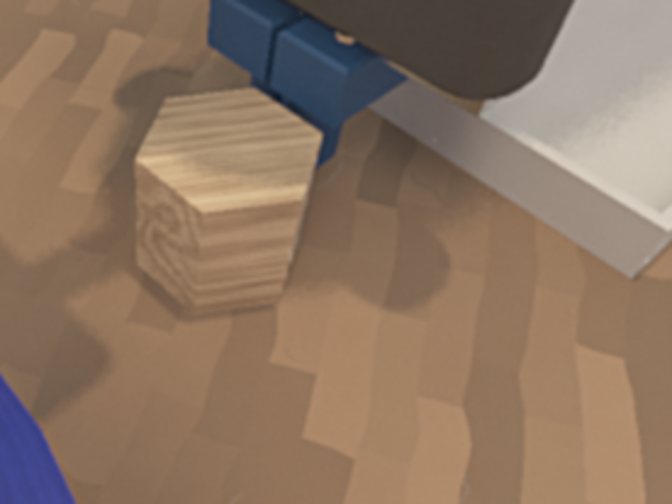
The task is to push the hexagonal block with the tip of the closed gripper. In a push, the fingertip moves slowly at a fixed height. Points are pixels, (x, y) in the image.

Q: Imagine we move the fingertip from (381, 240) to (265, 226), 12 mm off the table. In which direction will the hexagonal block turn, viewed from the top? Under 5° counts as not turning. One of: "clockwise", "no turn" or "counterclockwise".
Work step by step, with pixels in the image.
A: In the image, it goes mostly left.
The center of mass is at (223, 202). Projected to the push's height, it's at (221, 222).
The push's line passes through the center of mass.
Pushing left, through the center of mass, slides it with almost no turn.
Answer: no turn
